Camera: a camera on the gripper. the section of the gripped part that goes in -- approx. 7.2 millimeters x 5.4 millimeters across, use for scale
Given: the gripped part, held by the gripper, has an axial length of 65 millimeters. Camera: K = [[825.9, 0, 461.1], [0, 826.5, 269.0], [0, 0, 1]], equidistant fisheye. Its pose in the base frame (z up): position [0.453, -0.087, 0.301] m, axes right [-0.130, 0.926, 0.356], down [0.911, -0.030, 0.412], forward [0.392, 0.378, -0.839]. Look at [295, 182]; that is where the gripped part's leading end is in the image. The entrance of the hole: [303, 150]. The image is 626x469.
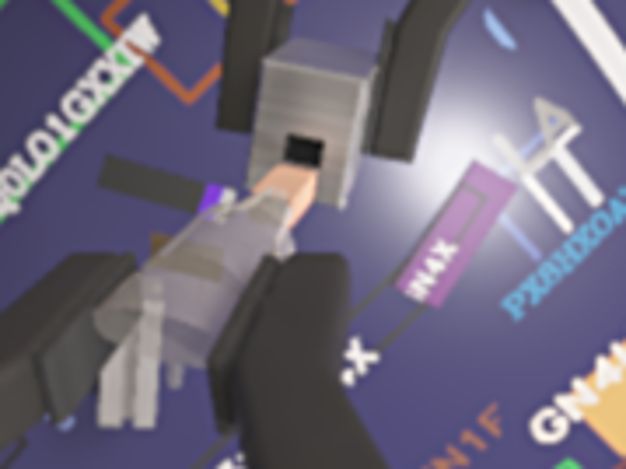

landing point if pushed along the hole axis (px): [300, 175]
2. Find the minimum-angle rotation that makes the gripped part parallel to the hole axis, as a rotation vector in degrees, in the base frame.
[-4, 0, 0]
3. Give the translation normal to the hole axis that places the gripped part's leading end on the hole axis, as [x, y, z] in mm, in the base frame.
[-5.0, 0.4, 0.1]
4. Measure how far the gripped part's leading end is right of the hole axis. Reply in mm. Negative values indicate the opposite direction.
-1
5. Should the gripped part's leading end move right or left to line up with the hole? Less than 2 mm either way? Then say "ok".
ok
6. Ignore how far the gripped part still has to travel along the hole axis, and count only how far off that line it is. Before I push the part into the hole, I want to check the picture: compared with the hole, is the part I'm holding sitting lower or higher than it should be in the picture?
lower
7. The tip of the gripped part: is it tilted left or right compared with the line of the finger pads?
right
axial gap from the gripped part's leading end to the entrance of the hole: 4 mm
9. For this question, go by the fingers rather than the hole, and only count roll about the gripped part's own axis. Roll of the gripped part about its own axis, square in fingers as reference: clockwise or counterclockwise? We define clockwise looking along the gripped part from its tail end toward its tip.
clockwise
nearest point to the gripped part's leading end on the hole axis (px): [299, 156]
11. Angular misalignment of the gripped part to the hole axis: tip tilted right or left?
right
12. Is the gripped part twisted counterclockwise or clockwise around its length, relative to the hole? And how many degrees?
1° counterclockwise
